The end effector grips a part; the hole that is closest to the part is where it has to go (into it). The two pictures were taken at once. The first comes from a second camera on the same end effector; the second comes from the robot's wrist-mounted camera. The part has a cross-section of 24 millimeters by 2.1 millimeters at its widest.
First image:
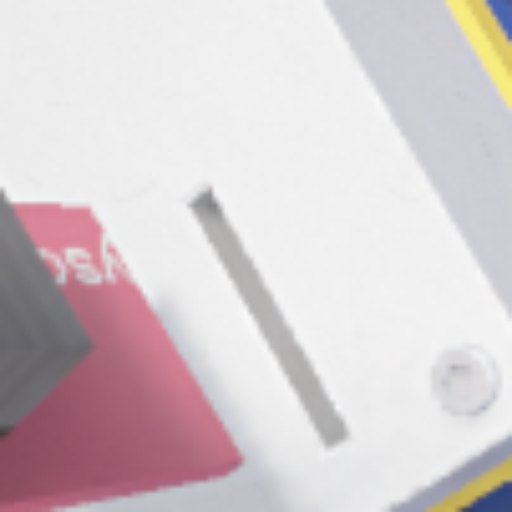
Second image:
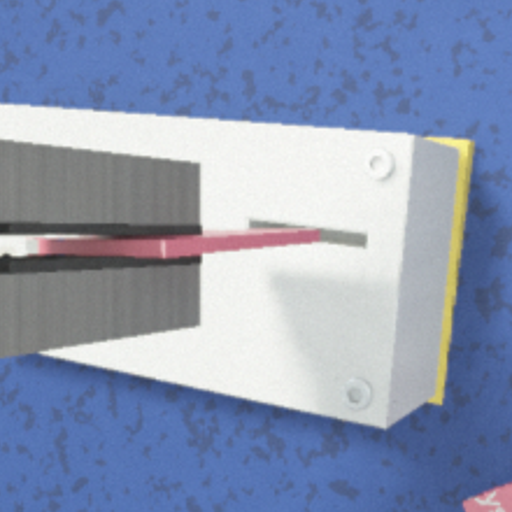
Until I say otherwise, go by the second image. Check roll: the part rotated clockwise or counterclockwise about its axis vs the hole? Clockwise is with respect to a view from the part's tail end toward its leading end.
counterclockwise
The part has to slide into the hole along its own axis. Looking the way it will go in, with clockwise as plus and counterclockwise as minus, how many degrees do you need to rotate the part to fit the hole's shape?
+6°
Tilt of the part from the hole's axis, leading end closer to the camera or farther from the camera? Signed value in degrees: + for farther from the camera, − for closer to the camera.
-6
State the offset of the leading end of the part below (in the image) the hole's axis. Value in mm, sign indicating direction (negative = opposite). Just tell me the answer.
0.0
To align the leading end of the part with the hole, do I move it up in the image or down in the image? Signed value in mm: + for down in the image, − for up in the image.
0.0
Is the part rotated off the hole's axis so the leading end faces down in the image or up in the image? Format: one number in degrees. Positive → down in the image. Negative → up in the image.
-1
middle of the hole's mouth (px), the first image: (264, 319)
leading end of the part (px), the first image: (158, 337)
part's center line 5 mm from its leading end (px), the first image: (112, 340)
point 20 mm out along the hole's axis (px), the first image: (113, 346)
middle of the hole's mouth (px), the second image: (304, 233)
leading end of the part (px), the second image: (258, 235)
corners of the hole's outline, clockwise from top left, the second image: (247, 219), (366, 234), (365, 248), (246, 233)
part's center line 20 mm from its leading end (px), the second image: (164, 242)
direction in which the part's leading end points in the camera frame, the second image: [0.42, -0.04, 0.91]
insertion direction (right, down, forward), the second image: [0.33, -0.02, 0.94]
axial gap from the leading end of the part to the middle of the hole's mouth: 14.5 mm
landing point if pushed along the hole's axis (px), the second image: (304, 233)
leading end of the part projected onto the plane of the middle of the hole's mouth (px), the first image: (263, 318)
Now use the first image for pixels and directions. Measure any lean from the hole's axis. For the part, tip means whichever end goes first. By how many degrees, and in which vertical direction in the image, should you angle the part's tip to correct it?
4° up
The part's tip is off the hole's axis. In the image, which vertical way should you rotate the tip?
Up
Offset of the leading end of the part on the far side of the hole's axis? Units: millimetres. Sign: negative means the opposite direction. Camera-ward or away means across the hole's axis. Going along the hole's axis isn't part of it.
0.1
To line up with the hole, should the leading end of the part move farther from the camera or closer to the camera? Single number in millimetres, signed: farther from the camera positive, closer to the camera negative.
-0.1
